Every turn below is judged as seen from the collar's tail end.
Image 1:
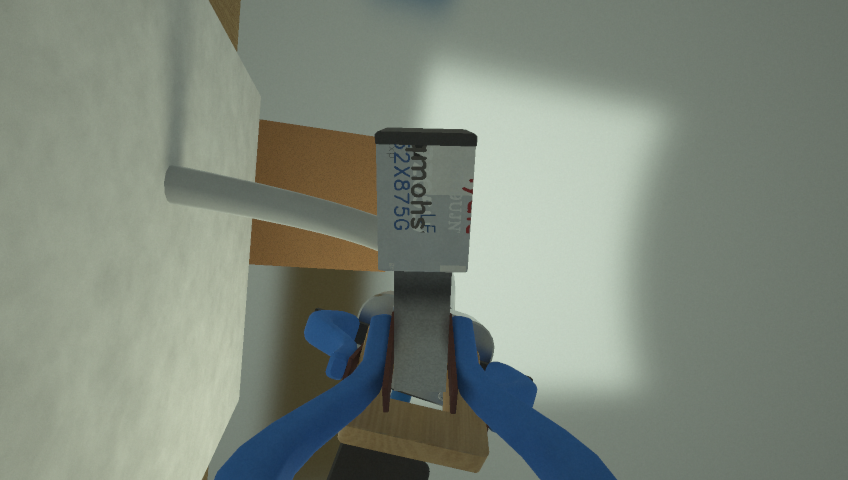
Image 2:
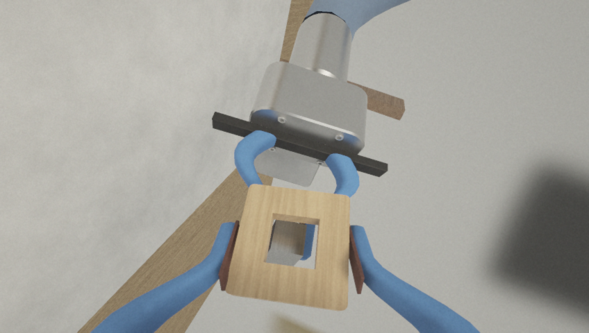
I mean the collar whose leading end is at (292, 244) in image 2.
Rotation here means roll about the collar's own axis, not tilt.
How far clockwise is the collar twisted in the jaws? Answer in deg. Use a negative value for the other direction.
6
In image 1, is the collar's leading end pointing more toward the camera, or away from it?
toward
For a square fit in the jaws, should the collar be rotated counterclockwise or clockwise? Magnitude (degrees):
6 deg counterclockwise
